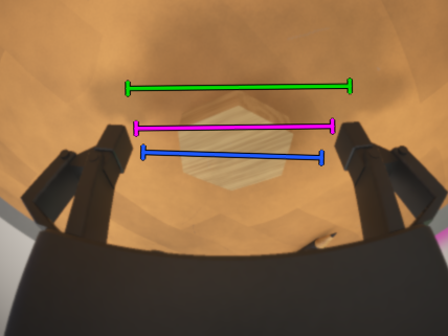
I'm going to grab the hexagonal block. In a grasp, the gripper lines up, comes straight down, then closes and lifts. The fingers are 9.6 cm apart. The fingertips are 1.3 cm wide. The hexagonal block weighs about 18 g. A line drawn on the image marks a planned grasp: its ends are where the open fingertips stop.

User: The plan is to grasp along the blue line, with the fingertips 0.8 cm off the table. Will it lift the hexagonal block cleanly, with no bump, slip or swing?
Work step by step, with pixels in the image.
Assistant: Open fingertips: (143, 152) and (321, 157)
Way in: clear.
The fingers overlap it by 0.5 cm from their tips.
Width at the pads: 5.1 cm
Once gripped, the pads press on it head-on.
Weight: about 18 g
Center of mass: (234, 146), 0.7 cm horizontally from the middle of where it's gripped
The pads can hold that.
Answer: Yes
